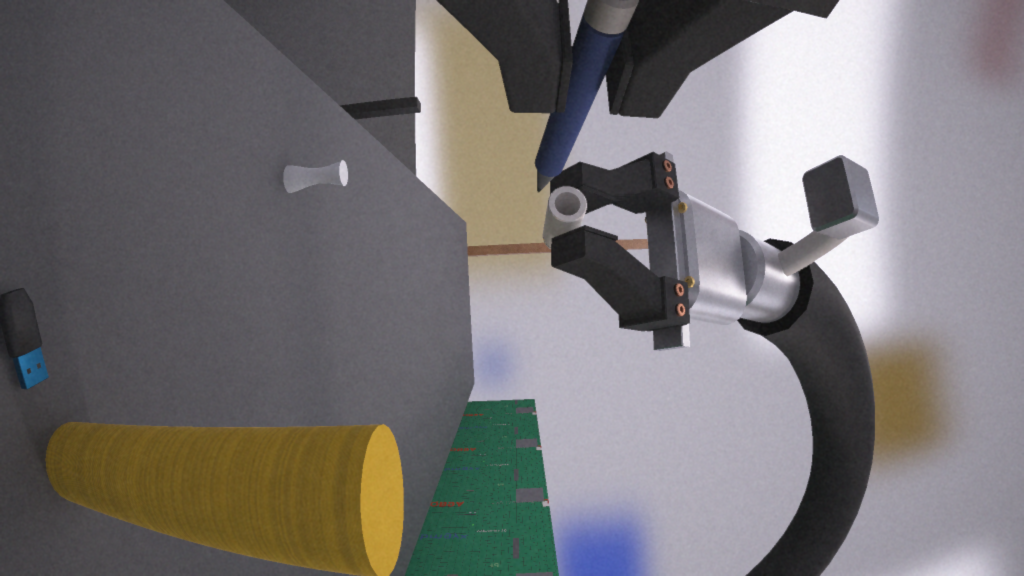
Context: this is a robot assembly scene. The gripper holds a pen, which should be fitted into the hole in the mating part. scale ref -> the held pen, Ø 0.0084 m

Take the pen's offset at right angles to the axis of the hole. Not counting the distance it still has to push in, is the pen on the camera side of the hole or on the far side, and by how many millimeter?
On the camera side, 3 mm.

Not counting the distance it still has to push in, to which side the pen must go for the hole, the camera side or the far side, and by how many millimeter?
To the far side, 3 mm.

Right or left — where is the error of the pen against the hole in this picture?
Left

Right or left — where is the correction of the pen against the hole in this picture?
Right

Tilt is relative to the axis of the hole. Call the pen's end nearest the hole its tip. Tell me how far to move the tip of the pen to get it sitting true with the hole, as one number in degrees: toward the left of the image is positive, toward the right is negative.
-6°

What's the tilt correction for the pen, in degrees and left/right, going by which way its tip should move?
6° right
